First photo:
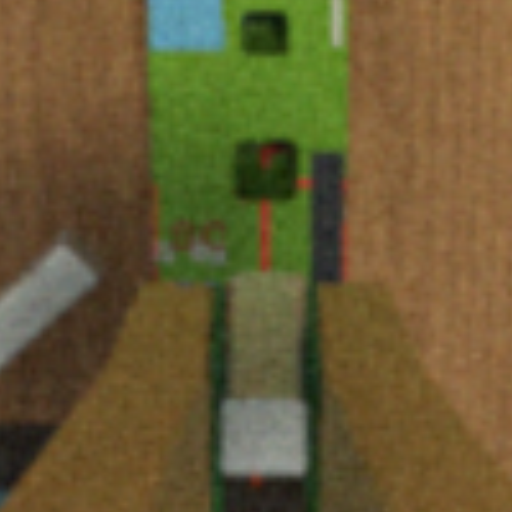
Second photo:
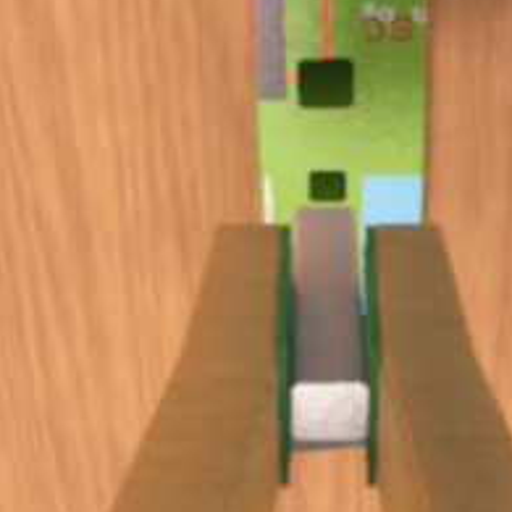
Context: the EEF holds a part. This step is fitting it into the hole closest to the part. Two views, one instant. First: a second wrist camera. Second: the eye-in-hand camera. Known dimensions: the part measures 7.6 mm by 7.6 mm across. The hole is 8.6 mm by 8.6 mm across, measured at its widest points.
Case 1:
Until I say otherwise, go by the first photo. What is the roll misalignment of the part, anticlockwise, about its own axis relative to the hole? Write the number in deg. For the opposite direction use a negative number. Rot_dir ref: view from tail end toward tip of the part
-1
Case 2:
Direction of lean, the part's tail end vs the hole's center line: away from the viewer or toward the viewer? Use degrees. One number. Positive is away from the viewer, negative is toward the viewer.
0
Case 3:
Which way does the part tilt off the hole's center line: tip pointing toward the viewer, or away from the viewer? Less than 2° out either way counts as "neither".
neither
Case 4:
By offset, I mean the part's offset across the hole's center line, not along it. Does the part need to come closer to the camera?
Yes.
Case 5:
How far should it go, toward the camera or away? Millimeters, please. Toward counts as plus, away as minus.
+2.5 mm
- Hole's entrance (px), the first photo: x=266, y=171
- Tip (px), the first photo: x=268, y=305
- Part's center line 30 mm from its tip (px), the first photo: x=263, y=427
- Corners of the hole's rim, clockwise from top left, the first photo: x=232, y=139, x=298, y=139, x=299, y=202, x=233, y=202
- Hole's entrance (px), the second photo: x=326, y=83
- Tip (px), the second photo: x=324, y=231
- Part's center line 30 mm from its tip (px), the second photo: x=329, y=398
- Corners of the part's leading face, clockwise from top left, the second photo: x=292, y=206, x=355, y=205, x=355, y=256, x=293, y=257
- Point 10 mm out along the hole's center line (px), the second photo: x=326, y=118
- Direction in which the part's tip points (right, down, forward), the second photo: [-0.02, -0.55, 0.84]
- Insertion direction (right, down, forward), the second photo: [-0.01, -0.56, 0.83]
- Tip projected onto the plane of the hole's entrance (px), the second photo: x=323, y=68
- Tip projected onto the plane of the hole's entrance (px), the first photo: x=268, y=189
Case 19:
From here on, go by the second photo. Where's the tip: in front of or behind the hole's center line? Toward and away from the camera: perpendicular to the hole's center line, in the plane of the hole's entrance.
In front
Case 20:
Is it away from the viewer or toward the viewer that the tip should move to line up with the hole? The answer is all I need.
Away
